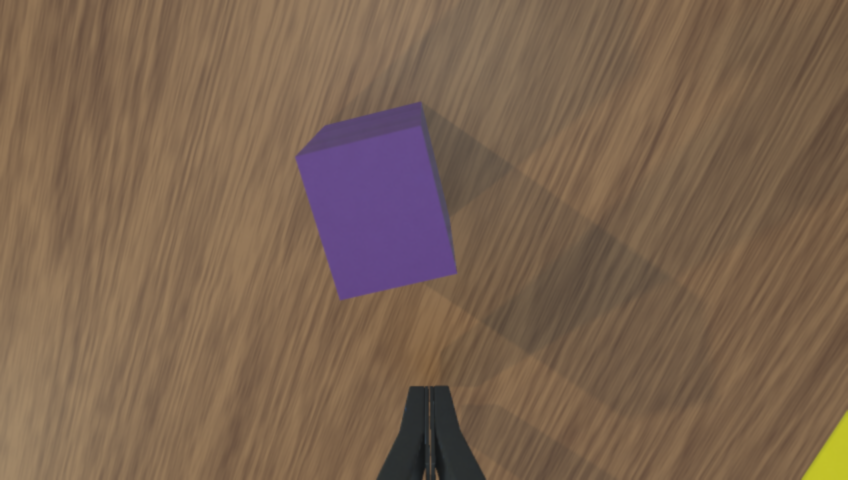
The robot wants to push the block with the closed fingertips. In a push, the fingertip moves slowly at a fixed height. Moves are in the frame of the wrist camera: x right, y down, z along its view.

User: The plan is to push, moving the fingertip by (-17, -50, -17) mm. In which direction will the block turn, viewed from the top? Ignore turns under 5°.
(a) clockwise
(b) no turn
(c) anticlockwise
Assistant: a
